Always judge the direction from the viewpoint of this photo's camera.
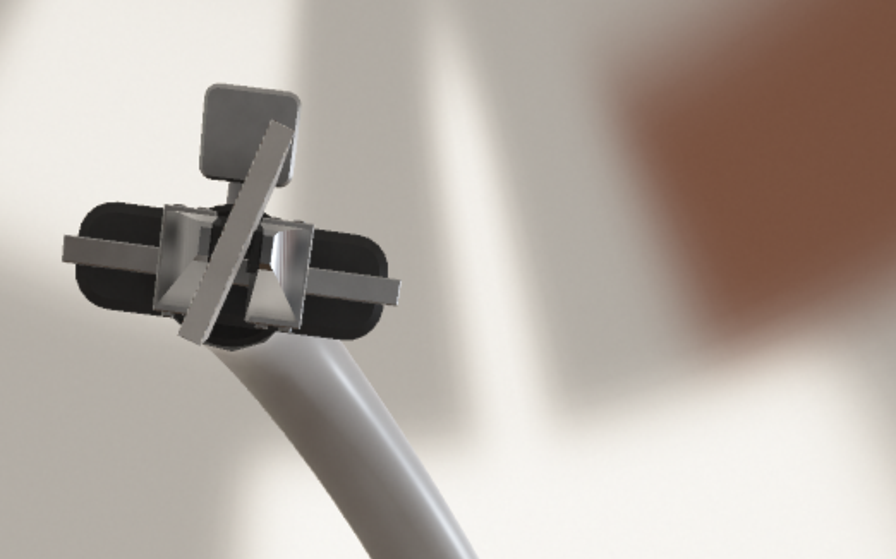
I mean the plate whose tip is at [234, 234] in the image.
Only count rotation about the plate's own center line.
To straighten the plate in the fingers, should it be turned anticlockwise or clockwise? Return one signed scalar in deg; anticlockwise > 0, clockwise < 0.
17
